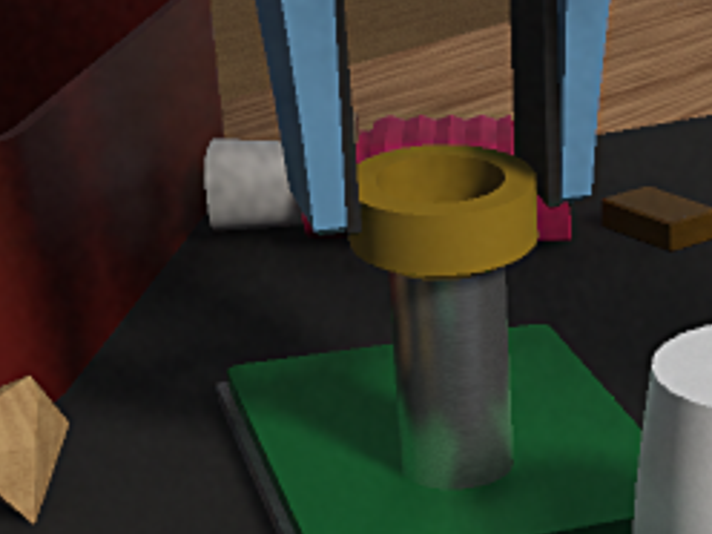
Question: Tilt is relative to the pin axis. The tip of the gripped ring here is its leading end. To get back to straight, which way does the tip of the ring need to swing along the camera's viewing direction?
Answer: Toward the camera
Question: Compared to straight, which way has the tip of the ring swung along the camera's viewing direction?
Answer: Away from the camera
